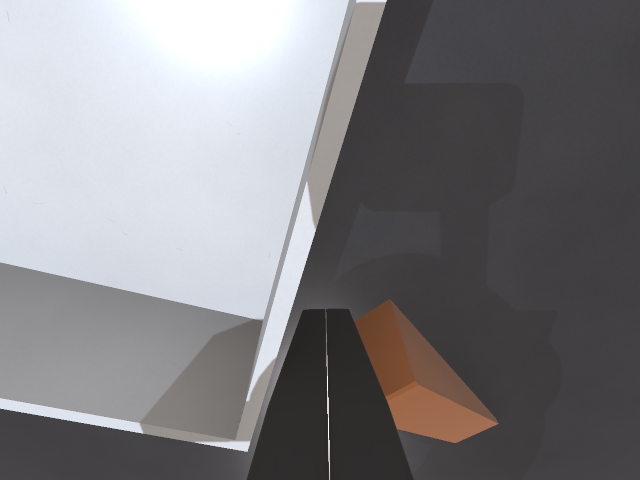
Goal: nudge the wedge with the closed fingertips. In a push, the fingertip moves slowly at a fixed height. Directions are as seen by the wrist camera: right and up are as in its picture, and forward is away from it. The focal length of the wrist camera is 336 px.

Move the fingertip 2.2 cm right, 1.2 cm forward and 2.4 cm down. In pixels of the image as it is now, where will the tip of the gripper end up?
[390, 377]

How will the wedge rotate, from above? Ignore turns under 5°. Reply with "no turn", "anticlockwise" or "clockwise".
no turn
